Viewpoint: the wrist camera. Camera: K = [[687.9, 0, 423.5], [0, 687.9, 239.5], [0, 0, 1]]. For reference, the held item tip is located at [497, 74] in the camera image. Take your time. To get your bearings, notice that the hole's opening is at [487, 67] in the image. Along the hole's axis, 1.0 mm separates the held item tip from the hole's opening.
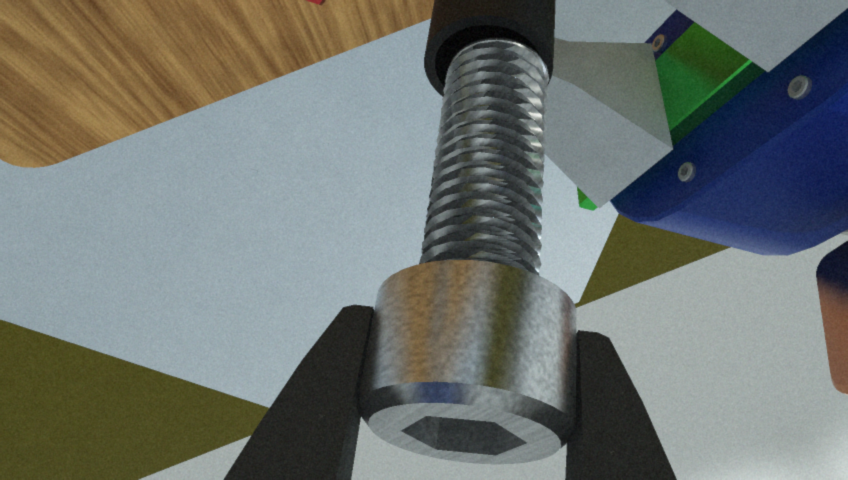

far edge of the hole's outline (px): [484, 105]
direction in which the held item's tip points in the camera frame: [0.12, -0.84, 0.53]
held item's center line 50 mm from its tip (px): [476, 301]
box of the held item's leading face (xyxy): [451, 38, 544, 106]
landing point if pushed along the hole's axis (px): [497, 70]
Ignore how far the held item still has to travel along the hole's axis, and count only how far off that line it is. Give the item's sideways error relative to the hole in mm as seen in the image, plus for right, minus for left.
+2 mm
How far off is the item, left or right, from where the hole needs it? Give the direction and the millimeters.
2 mm right
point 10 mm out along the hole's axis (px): [483, 105]
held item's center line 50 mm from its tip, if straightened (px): [476, 301]
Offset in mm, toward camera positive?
-1 mm
